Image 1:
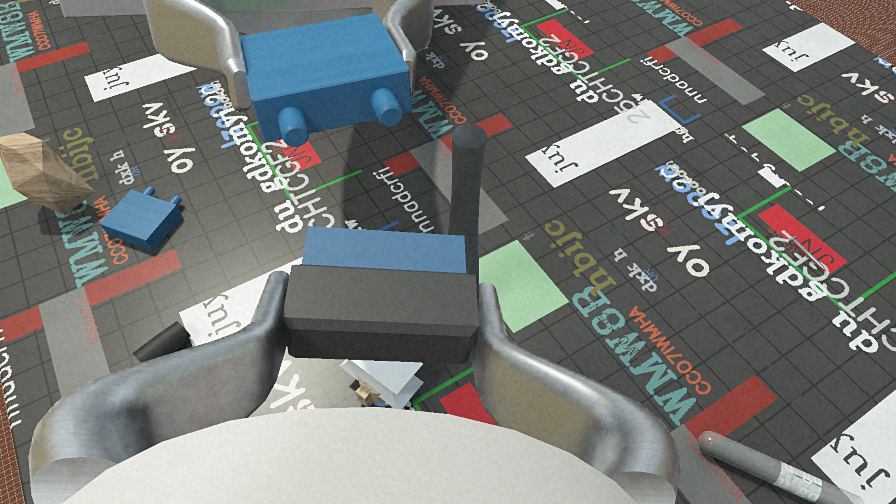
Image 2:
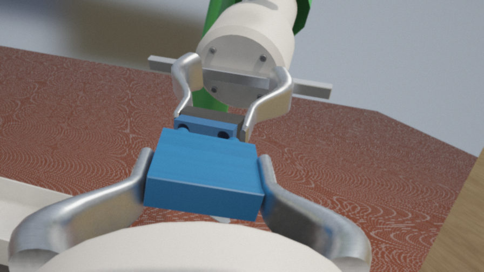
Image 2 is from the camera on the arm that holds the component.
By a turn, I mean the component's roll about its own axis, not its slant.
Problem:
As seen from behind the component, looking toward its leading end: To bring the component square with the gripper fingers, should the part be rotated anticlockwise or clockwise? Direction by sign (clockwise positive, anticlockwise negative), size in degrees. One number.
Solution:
-7.8
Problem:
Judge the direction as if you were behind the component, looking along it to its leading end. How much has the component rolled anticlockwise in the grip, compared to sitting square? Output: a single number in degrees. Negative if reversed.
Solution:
-7.8
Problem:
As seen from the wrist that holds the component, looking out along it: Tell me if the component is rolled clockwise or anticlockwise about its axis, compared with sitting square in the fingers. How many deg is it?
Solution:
clockwise, 7.8 deg
